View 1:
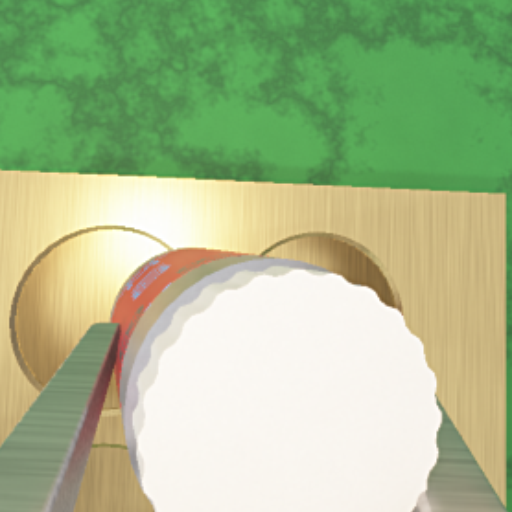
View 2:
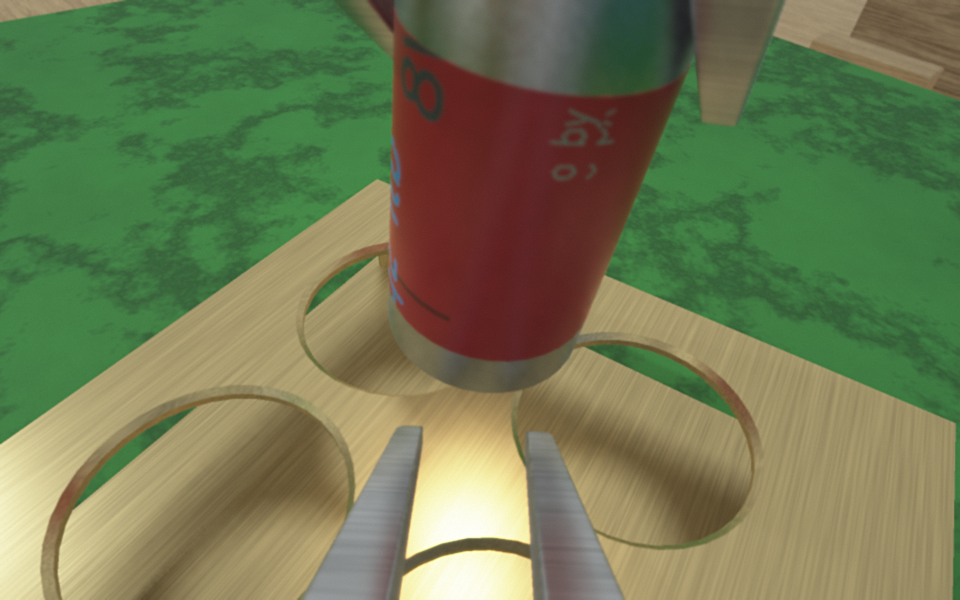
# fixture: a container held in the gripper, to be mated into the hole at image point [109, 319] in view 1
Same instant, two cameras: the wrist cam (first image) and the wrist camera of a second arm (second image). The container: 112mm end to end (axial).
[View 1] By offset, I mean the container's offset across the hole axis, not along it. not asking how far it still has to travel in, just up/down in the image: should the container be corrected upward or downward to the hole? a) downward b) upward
b
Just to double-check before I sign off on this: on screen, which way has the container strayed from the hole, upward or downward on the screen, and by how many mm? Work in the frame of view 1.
Downward, 0.8 mm
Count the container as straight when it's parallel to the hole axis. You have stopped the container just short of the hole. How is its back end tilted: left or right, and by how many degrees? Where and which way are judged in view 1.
Right, 5°
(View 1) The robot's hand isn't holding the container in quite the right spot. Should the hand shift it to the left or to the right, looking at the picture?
It should shift it to the left.
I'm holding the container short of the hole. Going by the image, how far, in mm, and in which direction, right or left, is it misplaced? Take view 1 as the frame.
26.4 mm, right
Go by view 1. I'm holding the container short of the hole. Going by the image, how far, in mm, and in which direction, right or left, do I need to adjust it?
26.4 mm, left
